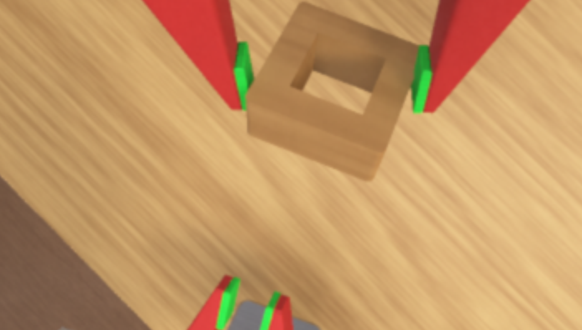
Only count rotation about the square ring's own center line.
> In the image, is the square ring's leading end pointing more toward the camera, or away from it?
away
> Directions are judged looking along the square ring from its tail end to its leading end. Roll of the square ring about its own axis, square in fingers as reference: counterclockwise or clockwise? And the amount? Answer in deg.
clockwise, 20.1°
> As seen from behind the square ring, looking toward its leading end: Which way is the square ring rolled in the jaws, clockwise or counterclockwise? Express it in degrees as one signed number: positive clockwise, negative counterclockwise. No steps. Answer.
20.1
